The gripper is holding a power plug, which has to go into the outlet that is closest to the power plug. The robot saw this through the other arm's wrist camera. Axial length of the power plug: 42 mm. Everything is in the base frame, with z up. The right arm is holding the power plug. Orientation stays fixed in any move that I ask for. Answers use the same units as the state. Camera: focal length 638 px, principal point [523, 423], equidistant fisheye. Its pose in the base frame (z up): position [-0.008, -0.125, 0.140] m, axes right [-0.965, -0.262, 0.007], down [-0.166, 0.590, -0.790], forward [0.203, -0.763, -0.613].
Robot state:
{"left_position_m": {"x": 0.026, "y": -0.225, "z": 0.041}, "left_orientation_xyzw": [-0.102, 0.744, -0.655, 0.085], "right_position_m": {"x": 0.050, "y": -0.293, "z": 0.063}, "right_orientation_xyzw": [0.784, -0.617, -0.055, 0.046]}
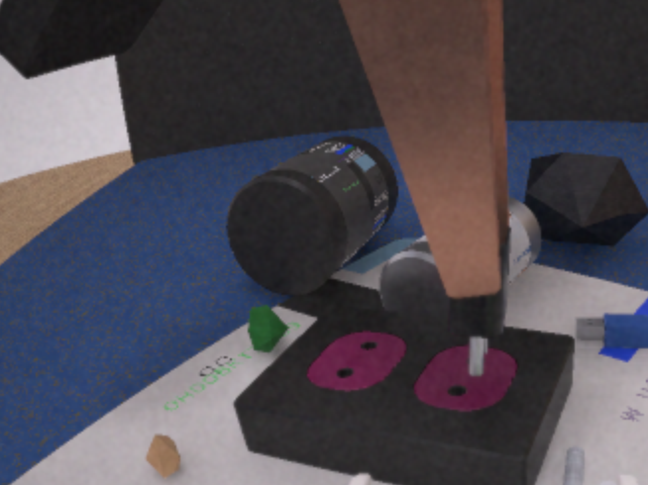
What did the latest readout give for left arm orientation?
[-0.102, 0.744, -0.655, 0.085]
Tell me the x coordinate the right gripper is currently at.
0.050
